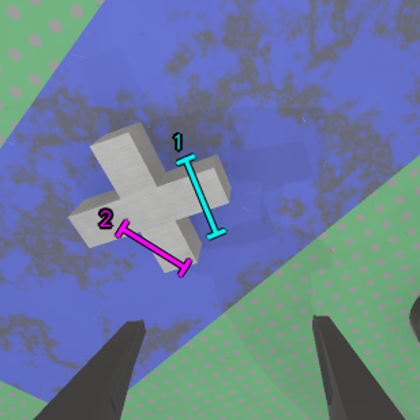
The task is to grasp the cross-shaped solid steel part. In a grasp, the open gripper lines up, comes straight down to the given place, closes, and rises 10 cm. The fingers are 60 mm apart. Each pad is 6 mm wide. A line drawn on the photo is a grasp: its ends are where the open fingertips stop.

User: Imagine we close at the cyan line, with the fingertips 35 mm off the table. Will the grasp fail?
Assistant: Yes.
